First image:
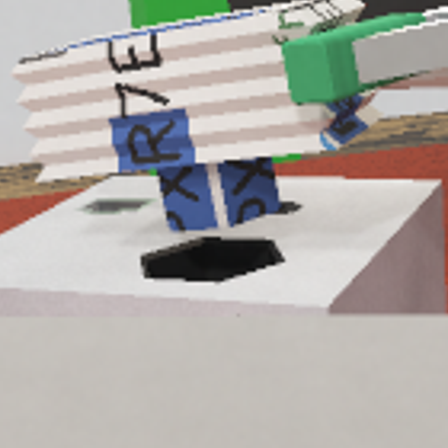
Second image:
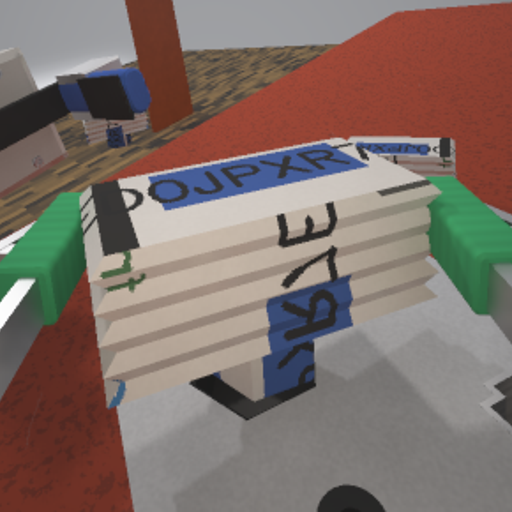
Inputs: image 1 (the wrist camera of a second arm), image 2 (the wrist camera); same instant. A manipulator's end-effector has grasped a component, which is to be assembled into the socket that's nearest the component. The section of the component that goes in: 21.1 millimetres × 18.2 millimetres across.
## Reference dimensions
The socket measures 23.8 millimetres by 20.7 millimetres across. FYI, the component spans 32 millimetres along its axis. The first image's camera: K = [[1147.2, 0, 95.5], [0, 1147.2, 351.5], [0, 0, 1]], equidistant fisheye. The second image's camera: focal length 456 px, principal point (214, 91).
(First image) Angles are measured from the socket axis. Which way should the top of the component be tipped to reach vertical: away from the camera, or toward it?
toward
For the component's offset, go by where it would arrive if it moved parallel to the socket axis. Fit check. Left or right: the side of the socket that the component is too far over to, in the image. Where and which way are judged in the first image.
Right
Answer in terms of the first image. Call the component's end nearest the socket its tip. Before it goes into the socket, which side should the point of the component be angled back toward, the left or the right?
It should be angled back toward the left.
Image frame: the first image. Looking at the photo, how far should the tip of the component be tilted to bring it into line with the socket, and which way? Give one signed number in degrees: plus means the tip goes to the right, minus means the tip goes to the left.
-5°
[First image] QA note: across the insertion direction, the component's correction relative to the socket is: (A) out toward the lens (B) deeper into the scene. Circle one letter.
A
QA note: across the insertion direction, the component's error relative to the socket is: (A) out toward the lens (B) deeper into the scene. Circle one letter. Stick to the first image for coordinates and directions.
B
